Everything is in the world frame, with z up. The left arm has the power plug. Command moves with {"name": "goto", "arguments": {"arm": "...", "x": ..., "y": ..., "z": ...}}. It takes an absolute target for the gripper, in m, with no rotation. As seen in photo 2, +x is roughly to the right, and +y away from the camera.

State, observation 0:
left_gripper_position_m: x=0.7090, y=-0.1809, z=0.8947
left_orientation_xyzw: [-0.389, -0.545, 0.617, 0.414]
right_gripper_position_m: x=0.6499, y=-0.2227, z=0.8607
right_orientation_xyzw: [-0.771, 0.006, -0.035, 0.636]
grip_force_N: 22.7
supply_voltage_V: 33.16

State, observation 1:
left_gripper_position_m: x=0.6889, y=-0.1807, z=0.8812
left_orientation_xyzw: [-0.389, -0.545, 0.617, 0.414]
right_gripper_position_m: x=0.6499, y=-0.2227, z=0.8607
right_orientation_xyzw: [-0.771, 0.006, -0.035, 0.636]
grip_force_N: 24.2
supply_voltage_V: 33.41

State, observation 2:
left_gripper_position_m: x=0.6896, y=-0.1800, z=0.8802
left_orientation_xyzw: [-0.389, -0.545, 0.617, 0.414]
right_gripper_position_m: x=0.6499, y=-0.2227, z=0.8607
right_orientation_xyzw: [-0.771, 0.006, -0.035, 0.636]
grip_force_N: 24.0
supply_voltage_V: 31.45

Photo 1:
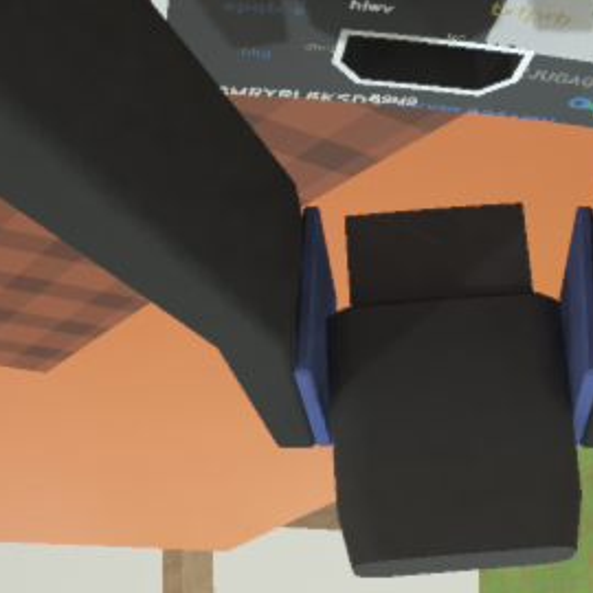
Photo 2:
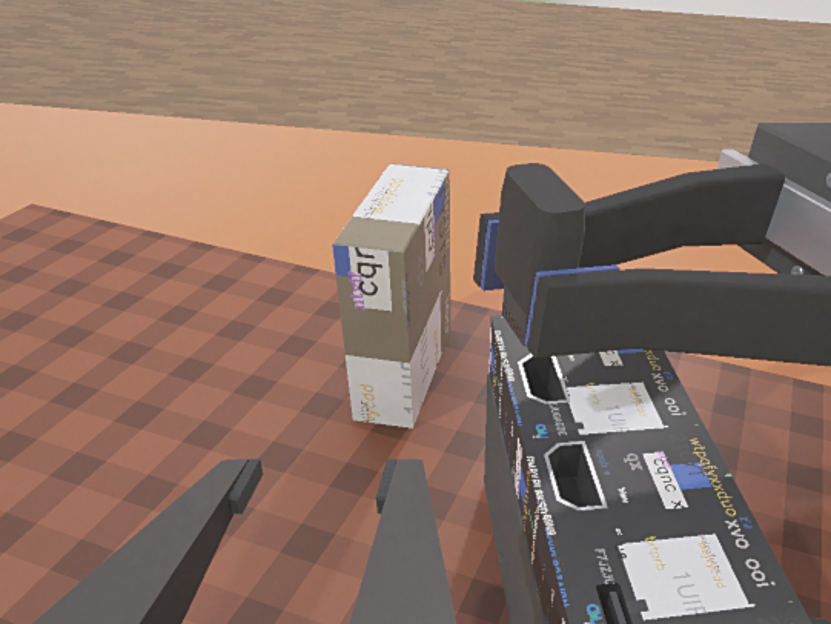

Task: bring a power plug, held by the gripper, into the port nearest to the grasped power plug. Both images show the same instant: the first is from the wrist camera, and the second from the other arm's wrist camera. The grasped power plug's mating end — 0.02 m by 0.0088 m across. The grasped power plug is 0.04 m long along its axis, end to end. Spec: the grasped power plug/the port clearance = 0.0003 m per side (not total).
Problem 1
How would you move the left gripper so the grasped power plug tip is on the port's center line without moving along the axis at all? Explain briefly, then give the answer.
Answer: Now at x=0.6896, y=-0.1800, z=0.8802
Move by x=0.0055, y=0.0021, z=0.0000
x: 0.6896 + 0.0055 = 0.6951
y: -0.1800 + 0.0021 = -0.1779
z: 0.8802 + 0.0000 = 0.8802
Answer: {"name": "goto", "arguments": {"arm": "left", "x": 0.6951, "y": -0.1779, "z": 0.8802}}
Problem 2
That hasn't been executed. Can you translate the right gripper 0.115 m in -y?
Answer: {"name": "goto", "arguments": {"arm": "right", "x": 0.6499, "y": -0.3377, "z": 0.8607}}
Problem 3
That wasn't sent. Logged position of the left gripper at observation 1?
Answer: x=0.6889, y=-0.1807, z=0.8812
